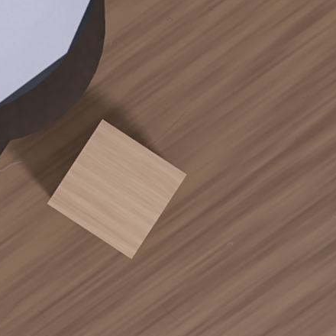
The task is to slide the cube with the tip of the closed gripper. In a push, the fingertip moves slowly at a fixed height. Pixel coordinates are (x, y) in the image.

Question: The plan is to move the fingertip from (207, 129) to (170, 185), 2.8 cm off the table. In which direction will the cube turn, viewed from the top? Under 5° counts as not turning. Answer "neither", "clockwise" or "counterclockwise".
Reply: clockwise
